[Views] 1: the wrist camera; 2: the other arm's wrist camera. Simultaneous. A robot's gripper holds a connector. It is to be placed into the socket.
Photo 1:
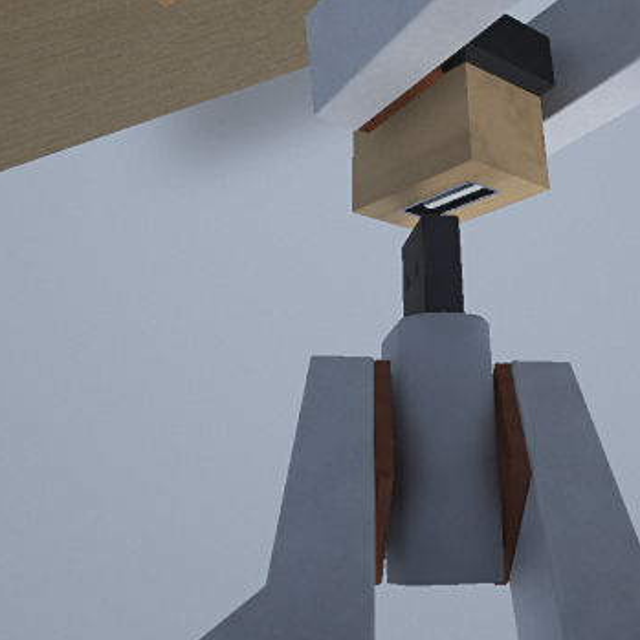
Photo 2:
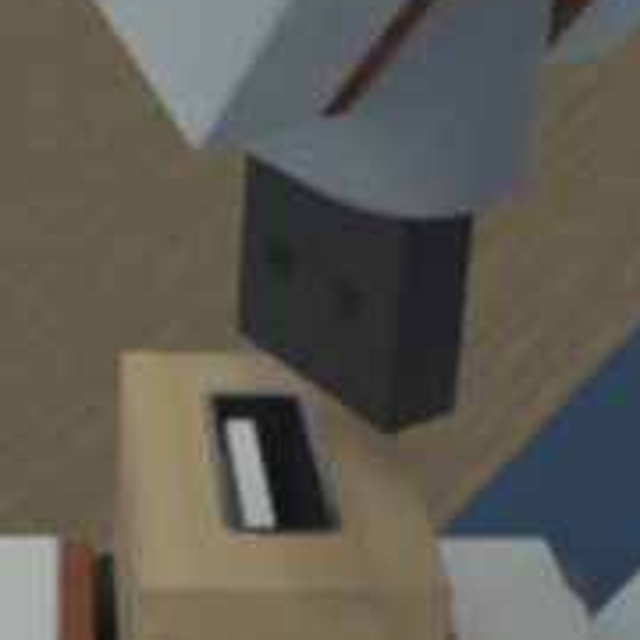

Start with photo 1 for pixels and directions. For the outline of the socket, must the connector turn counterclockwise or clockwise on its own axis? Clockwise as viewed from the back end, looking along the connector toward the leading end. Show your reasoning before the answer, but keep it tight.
Across its leading end, its midline runs from (411, 230) to (446, 231)
Matched to the socket, that would run from (415, 227) to (442, 234)
So it's rolled about 30° counterclockwise
Final answer: clockwise

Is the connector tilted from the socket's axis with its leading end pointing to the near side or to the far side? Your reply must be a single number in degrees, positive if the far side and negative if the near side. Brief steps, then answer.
If it were straight, the connector would be seen about 71° from end-on
It's seen about 71° from end-on
Its back end leans 71 - 71 = 0°
Final answer: 0

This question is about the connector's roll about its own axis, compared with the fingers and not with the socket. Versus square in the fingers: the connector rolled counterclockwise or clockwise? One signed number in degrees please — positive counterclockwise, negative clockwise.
-7

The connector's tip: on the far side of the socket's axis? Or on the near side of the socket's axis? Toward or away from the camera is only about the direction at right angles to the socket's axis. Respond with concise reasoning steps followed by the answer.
Photo 1: leading end at (429, 231), socket at (448, 201)
Photo 2: leading end at (340, 372), socket at (267, 456)
Let g be the gap along the axis, d the offset away from photo 1's camera, and s the offset to the right in photo 1
s ≈ -2.6 mm
In photo 1 it looks 3.5 mm out along the axis: 0.93 g + 0.37 d = 3.5
In photo 2 it looks 3.3 mm across the axis (right is positive): -0.81 d - 0.58 s = 3.3
Solving: g = 4.6 mm, d = -2.2 mm
Final answer: near side

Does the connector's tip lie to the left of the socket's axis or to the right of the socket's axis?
left
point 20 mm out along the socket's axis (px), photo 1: (455, 362)
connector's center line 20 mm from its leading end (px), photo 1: (435, 403)
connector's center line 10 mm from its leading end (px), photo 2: (355, 188)
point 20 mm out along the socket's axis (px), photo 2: (293, 84)
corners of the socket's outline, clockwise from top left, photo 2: (210, 394), (297, 395), (333, 527), (233, 527)
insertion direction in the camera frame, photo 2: [-0.04, 0.95, 0.30]
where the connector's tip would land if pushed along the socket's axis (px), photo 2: (333, 454)
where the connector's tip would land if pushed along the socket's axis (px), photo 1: (427, 195)

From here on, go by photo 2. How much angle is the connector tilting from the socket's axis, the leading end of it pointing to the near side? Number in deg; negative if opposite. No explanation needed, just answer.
0
